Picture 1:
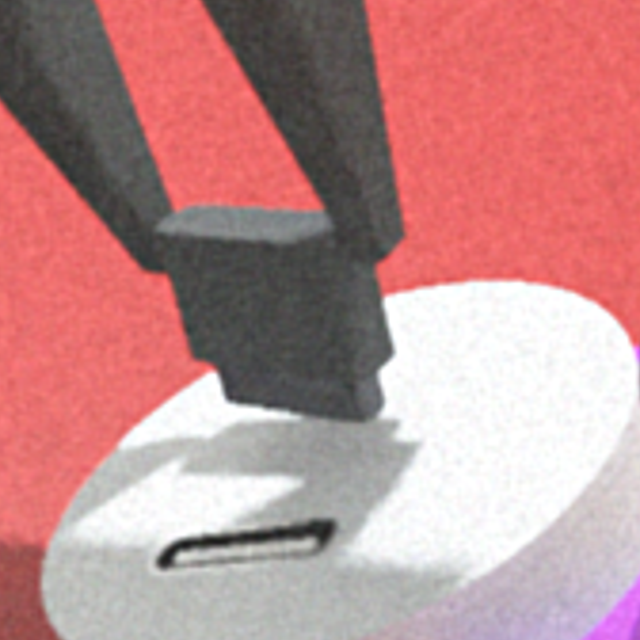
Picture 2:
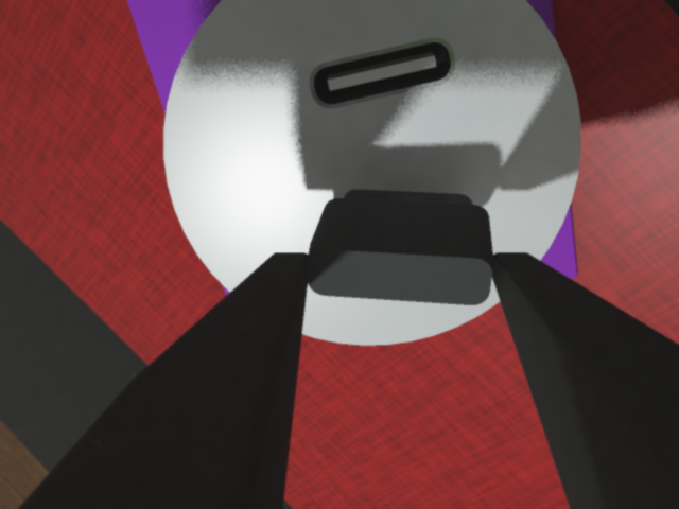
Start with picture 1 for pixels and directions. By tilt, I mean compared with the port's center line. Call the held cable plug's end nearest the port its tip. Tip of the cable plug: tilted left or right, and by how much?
Left by 10°
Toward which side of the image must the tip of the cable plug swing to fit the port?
Right
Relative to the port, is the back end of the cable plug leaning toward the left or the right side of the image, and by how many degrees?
Toward the right side, 10 degrees
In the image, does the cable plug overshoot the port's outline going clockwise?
Yes.
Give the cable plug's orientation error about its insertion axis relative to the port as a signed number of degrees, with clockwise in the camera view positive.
13°
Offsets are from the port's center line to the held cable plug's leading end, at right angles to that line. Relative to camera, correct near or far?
Near
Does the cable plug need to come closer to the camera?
Yes.
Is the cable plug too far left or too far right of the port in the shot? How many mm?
Right, 18 mm
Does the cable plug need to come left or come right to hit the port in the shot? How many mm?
Left, 18 mm
